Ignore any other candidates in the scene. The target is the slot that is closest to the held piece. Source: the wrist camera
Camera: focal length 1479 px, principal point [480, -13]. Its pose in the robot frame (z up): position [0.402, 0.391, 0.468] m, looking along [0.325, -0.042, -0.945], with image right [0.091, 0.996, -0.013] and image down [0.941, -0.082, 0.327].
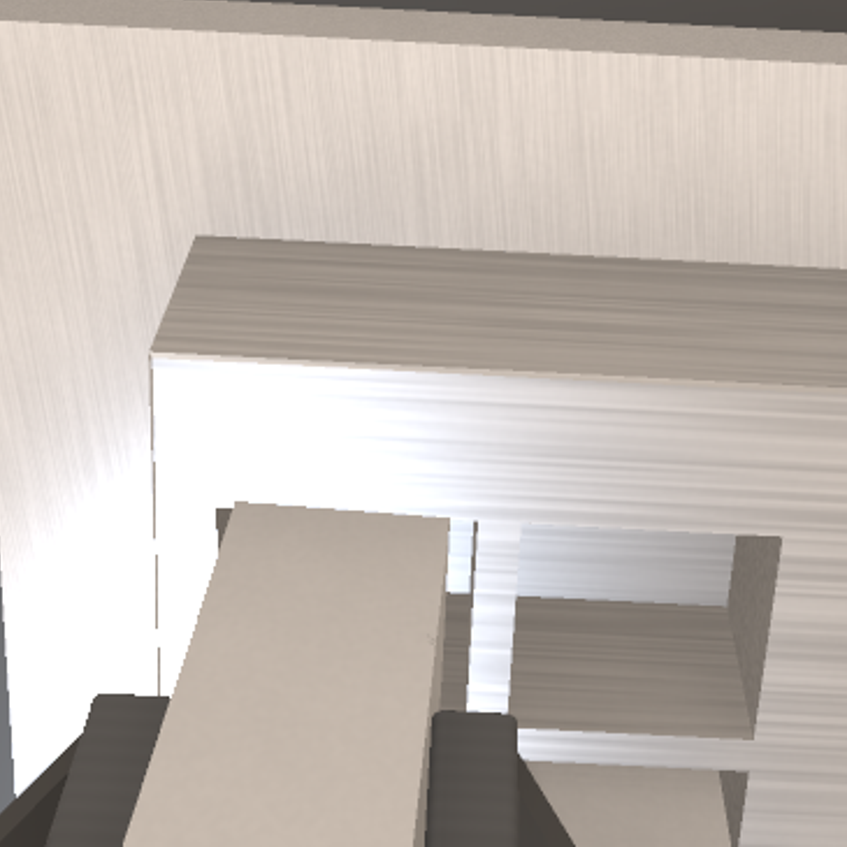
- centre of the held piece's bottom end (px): [340, 596]
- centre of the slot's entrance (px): [344, 619]
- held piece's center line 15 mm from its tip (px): [311, 739]
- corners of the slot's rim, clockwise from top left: [216, 507], [478, 521], [465, 725], [218, 713]
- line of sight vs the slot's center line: 42.6 degrees
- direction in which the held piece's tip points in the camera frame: [0.06, -0.33, 0.94]
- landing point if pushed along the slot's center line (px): [344, 568]
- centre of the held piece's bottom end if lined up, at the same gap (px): [340, 648]
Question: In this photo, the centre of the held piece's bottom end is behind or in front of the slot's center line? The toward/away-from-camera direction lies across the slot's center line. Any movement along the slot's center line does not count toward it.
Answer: in front
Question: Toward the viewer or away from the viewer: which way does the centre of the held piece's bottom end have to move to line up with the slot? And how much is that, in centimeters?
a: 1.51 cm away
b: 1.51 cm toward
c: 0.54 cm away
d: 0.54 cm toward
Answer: c
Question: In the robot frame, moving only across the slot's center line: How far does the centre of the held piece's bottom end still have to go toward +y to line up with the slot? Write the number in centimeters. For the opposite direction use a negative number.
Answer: -0.07
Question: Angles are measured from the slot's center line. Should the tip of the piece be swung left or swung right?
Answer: It should be swung left.
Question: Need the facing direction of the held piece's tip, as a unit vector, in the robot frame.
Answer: [0.01, 0.04, -1.00]
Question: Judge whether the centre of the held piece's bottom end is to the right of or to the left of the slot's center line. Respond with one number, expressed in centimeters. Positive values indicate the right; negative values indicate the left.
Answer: -0.06
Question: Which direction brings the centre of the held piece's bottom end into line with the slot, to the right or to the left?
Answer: right
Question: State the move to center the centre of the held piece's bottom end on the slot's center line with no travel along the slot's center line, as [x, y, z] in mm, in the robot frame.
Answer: [5.4, -0.7, 0.0]
